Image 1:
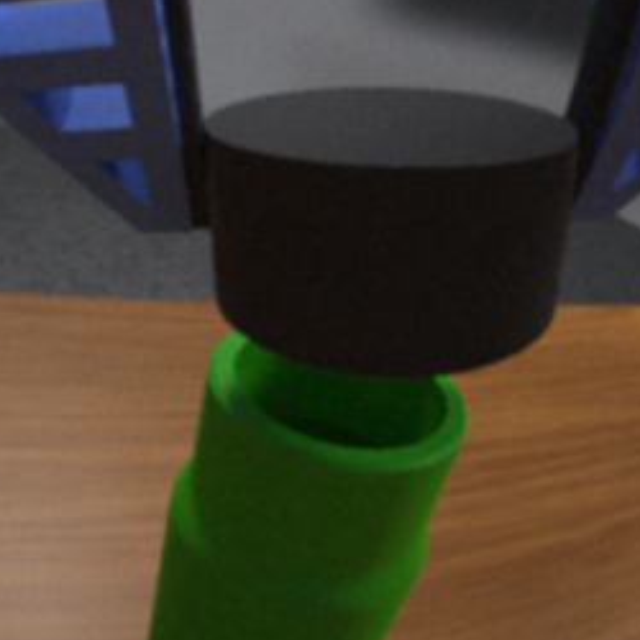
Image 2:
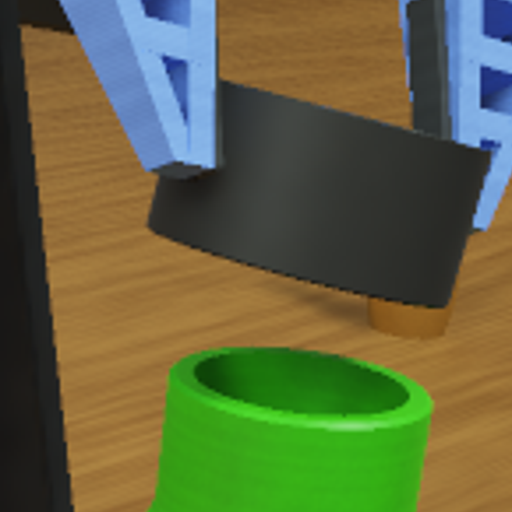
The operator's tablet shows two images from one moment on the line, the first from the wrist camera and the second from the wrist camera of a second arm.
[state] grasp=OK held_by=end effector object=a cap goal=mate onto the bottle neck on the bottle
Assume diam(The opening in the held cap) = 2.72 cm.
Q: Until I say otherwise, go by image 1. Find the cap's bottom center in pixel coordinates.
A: (385, 286)

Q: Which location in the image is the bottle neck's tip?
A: (342, 380)

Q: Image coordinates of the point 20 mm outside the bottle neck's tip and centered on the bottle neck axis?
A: (394, 183)

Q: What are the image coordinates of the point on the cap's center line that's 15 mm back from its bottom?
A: (391, 116)

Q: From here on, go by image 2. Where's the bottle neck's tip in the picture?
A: (301, 382)

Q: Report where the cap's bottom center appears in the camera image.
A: (296, 267)

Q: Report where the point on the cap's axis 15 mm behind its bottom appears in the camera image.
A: (339, 111)

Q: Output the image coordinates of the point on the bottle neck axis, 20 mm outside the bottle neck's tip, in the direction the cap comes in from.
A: (329, 179)

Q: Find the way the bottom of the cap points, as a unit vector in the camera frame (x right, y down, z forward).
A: [-0.25, 0.93, 0.28]

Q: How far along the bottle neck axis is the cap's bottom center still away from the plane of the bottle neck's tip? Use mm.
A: 11.2 mm

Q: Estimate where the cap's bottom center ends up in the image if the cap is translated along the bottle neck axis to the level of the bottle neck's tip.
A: (281, 378)

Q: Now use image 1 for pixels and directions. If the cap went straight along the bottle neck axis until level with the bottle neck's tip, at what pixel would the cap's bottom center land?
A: (355, 391)

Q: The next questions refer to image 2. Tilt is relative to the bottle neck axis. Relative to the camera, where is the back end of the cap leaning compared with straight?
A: Away from the camera

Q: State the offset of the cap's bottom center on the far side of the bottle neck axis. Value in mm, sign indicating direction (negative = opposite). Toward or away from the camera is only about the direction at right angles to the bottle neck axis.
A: +0.5

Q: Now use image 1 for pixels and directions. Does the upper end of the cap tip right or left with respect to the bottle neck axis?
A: left

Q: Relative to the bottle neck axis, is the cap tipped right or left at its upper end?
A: left

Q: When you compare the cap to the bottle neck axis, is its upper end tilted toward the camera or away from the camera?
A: toward
